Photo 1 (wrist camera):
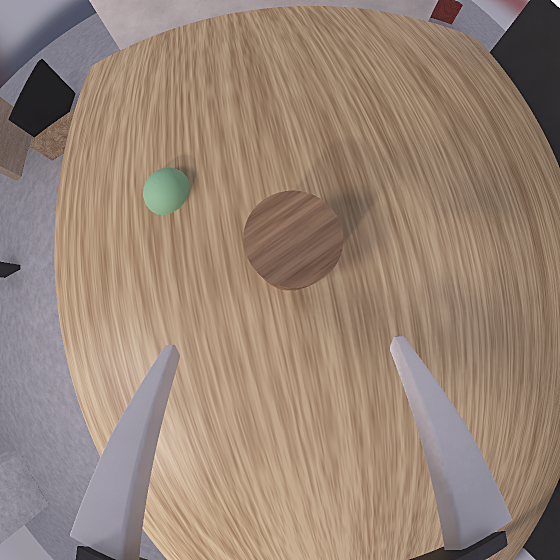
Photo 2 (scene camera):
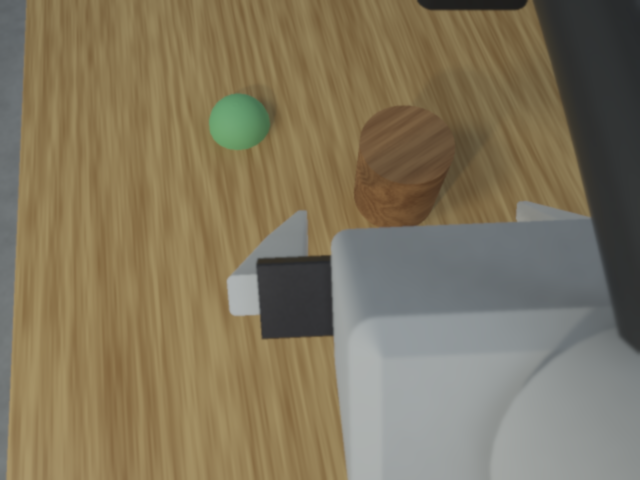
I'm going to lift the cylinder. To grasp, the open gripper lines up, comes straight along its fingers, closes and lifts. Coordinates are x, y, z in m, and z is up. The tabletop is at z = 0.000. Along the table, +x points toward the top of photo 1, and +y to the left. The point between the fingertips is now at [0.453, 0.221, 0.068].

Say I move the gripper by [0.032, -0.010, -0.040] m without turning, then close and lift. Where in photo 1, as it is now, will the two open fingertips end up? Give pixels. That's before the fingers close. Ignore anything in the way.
[221, 281] and [378, 275]

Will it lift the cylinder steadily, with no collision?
No.
